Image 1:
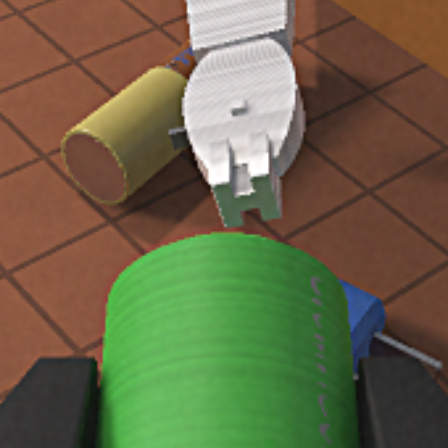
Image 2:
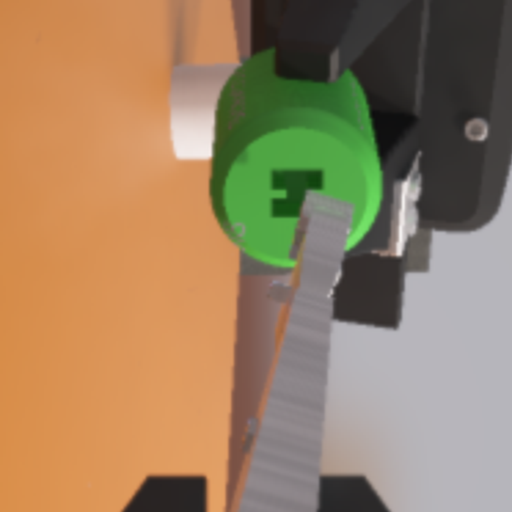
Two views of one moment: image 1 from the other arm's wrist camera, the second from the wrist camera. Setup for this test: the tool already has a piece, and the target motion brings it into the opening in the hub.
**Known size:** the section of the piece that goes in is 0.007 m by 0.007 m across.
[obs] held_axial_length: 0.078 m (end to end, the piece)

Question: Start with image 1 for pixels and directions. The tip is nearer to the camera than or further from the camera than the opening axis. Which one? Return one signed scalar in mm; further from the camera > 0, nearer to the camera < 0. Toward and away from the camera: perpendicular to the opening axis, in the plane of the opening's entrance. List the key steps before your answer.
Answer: Image 1: tip at (246, 201), opening at (232, 297)
Image 2: tip at (324, 217), opening at (296, 194)
Let g be the gap along the axis, d the offset away from image 1's camera, and s the offset to the right in image 1
s ≈ 1.7 mm
In image 1 it looks 11.0 mm out along the axis: 0.79 g - 0.62 d + 0.01 s = 11.0
In image 2 it looks 3.7 mm across the axis (right is positive): -1.0 d + 0.1 s = 3.7
Solving: g = 11.1 mm, d = -3.5 mm
Answer: -3.5
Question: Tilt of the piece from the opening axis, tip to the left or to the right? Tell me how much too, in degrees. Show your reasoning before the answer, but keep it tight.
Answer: Tip at (246, 201)
30 mm back along its center line: (242, 61)
If it were straight, that would be at (244, 36)
The difference has a component of 1.9 px to the left
At about 7.44 px/mm, that's 1.9 / 7.44 = 0.3 mm
Its back end leans asin(0.3 / 30) = 1° that way, so its tip points to the right
Answer: right, 1°
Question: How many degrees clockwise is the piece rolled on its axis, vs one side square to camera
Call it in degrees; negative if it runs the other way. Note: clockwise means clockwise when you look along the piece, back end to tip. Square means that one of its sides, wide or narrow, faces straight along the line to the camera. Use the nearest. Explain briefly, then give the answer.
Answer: Across its tip, its midline runs from (217, 207) to (276, 195)
Square to the camera, that would run from (216, 202) to (276, 201)
So it's rolled about 13° clockwise
Answer: 13
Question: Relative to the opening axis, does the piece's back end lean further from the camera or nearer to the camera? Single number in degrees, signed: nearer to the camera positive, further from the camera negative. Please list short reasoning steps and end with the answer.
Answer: Tip at (246, 201)
30 mm back along its center line: (242, 61)
If it were straight, that would be at (244, 36)
The difference has a component of 24.4 px further from the camera
At about 5.94 px/mm, that's 24.4 / 5.94 = 4.1 mm
Its back end leans asin(4.1 / 30) = 8° that way, so its tip points nearer to the camera
Answer: -8
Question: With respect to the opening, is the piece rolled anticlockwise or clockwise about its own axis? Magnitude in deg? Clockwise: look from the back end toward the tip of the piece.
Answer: clockwise, 15°
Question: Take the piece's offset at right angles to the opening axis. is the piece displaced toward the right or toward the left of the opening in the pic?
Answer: toward the right
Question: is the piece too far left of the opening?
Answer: no
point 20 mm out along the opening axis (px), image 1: (231, 169)
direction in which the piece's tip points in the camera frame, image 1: [0.01, 0.71, -0.71]
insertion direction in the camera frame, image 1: [0.00, 0.80, -0.61]
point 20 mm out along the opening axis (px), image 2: (301, 256)
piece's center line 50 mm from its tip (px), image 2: (283, 423)
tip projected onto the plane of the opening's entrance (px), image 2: (320, 183)
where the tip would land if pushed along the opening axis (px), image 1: (247, 276)
